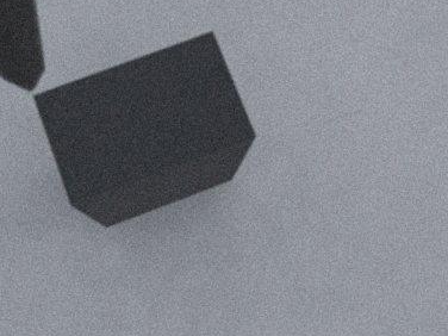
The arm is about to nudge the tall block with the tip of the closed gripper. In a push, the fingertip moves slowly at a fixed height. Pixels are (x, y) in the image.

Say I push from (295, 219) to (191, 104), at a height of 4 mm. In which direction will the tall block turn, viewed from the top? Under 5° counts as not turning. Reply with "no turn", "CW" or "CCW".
CCW
